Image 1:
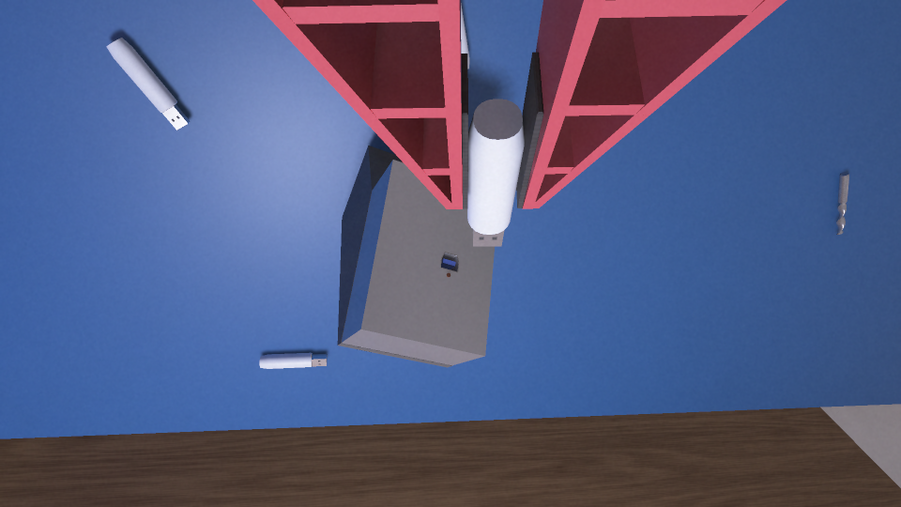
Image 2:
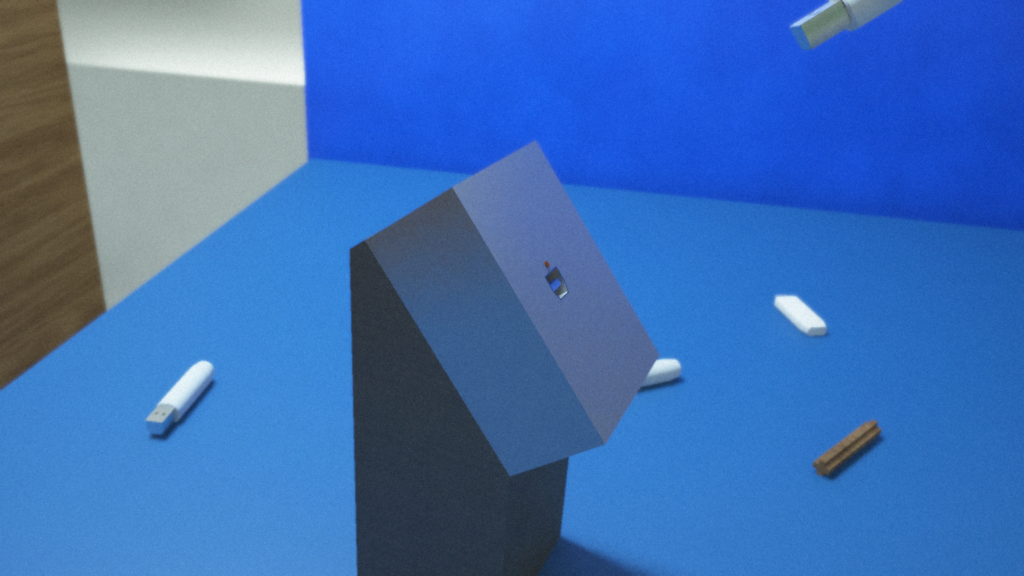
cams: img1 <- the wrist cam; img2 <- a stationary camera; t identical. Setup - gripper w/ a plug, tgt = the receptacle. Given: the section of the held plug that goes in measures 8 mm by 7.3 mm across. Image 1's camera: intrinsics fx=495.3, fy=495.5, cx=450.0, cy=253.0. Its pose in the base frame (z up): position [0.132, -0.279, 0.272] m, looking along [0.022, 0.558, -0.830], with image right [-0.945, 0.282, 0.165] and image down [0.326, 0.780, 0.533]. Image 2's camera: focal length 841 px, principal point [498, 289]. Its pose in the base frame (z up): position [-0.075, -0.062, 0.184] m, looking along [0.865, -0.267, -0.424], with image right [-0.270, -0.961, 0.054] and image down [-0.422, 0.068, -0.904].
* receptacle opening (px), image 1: [450, 261]
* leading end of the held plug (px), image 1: [486, 234]
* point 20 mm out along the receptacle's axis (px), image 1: [469, 248]
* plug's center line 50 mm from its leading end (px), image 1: [497, 125]
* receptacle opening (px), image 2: [557, 283]
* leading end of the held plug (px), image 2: [800, 38]
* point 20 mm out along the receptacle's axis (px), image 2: [612, 257]
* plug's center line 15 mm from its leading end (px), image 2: [851, 6]
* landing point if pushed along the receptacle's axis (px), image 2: [544, 183]
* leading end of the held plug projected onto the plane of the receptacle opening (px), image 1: [390, 304]
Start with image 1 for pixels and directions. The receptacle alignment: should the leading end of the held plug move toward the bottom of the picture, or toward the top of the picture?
up
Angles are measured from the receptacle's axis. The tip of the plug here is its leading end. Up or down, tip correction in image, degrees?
Up 2.0°
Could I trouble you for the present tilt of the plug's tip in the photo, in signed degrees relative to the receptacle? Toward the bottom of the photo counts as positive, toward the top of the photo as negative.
+2.0°
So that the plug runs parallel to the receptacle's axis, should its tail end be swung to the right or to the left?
right
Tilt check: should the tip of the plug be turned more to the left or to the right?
left
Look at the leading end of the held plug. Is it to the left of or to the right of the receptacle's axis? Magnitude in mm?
left, 28.4 mm
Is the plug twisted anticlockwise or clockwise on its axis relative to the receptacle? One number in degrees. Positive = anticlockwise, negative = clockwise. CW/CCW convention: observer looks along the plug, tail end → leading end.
6.5
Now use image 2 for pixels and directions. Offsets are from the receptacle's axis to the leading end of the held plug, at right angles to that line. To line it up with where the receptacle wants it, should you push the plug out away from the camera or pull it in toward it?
Pull in
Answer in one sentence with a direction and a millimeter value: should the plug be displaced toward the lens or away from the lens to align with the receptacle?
It should be displaced 22.4 mm toward the lens.
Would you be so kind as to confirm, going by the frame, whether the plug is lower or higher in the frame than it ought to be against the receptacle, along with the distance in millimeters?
Higher, 29.2 mm
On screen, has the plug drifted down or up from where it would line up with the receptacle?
Up
